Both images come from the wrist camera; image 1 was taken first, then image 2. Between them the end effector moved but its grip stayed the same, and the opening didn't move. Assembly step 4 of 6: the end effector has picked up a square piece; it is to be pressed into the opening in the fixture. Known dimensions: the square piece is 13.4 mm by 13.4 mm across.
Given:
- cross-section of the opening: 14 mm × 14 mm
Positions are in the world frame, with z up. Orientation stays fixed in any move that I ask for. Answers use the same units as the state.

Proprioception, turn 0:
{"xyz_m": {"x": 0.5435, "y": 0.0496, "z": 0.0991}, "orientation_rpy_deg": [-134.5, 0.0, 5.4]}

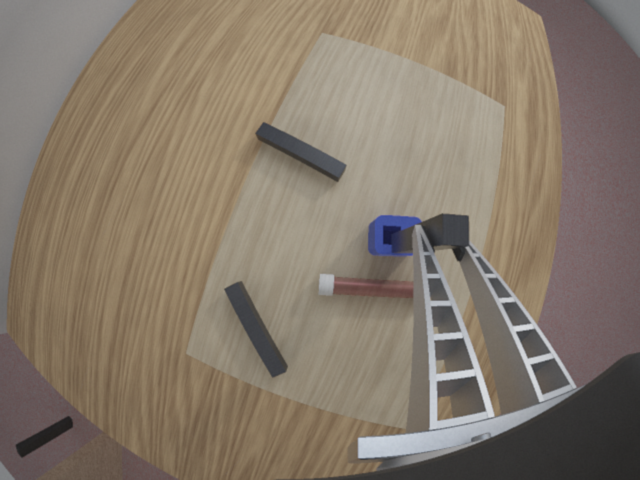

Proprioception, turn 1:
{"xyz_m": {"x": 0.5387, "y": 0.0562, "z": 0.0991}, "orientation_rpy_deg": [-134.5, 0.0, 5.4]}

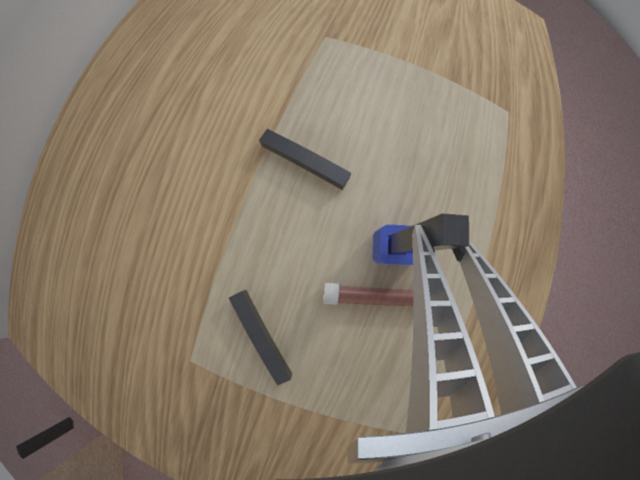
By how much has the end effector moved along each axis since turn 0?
{"x": -0.0048, "y": 0.0066, "z": 0.0000}

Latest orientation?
[-134.5, 0.0, 5.4]
